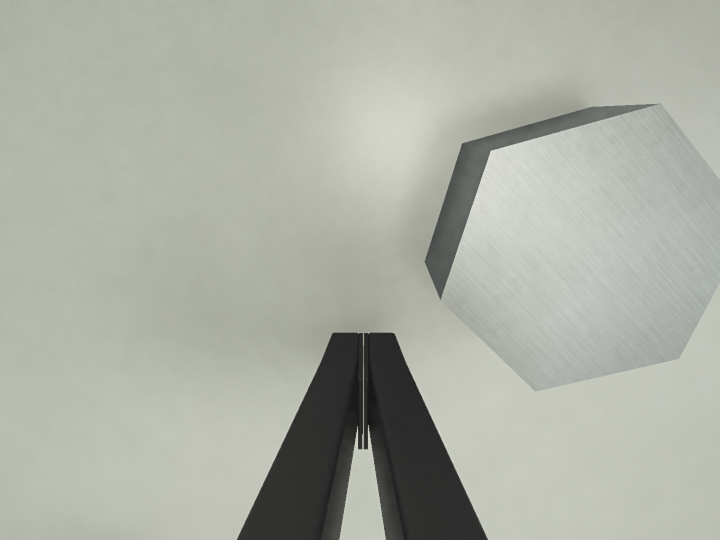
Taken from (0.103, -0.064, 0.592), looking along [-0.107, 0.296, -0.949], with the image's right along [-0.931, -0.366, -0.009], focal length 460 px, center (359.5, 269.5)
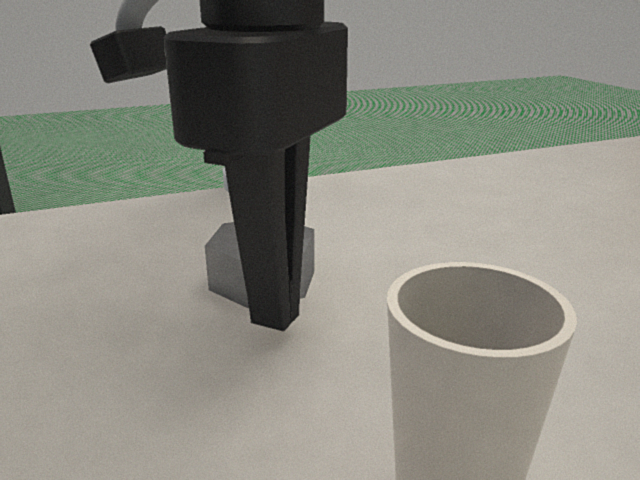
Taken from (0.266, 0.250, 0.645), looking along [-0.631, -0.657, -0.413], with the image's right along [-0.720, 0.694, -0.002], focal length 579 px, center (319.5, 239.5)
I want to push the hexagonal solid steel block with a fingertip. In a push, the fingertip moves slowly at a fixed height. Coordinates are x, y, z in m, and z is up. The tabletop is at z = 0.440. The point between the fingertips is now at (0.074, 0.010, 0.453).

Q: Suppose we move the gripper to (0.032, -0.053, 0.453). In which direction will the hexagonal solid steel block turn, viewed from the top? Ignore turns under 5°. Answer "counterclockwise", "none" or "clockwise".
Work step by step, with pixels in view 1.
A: The push goes from (363, 363) to (563, 239).
In view 1, it goes mostly right.
The center of mass is at (564, 244). Projected to the push's height, it's at (557, 240).
The push's line passes through the center of mass.
Pushing right, through the center of mass, slides it with almost no turn.
Answer: none
